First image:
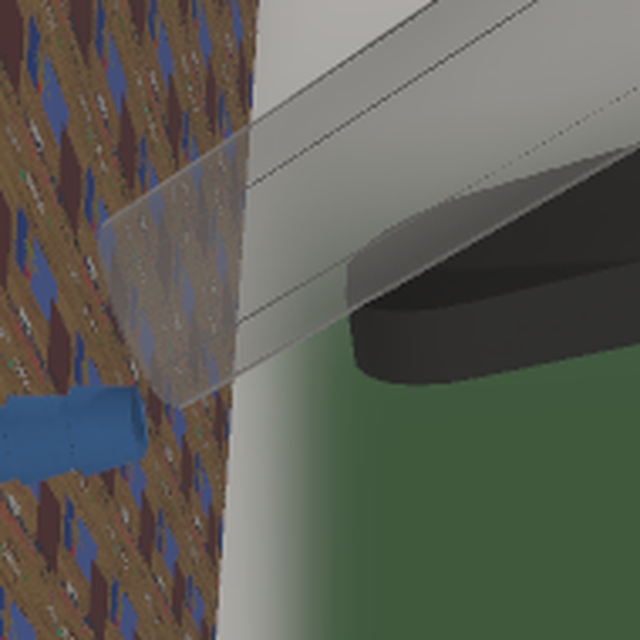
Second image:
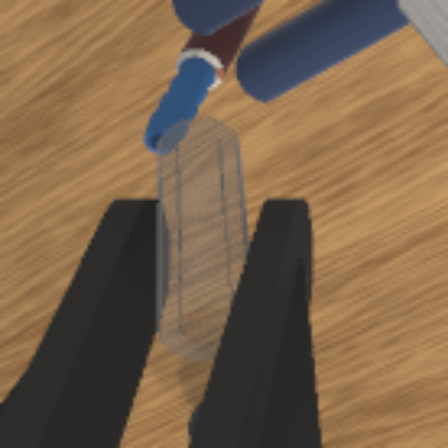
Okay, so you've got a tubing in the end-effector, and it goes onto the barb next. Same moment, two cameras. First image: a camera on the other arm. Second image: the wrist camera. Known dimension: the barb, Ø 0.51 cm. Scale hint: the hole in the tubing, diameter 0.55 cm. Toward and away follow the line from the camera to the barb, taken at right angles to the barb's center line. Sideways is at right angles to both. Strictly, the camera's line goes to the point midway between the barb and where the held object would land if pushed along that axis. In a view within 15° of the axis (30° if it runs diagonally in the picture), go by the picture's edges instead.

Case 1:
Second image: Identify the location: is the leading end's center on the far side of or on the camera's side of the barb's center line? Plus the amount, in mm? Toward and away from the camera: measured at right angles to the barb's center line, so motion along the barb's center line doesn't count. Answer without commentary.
Camera's side, 3 mm

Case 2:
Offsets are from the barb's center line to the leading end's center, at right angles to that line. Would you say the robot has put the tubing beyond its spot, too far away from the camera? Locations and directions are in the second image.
No

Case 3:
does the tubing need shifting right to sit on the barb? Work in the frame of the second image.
no

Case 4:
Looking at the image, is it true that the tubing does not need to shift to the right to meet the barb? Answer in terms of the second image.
Yes

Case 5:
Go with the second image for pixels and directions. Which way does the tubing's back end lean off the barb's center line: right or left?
Right

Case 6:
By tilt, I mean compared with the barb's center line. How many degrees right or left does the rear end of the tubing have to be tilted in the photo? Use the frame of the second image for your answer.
16° left.
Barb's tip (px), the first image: [139, 422]
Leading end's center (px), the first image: [142, 319]
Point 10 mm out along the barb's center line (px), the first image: [295, 398]
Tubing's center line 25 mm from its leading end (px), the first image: [562, 59]
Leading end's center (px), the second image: [198, 148]
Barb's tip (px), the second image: [159, 142]
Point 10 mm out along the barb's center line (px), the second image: [132, 189]
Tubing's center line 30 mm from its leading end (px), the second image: [206, 309]
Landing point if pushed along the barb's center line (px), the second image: [202, 141]
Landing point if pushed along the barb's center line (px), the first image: [117, 324]

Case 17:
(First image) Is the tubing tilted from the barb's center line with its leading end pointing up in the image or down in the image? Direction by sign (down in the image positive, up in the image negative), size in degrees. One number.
17

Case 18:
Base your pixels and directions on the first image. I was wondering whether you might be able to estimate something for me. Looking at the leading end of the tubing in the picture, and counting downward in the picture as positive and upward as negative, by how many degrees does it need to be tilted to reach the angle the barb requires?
-17°
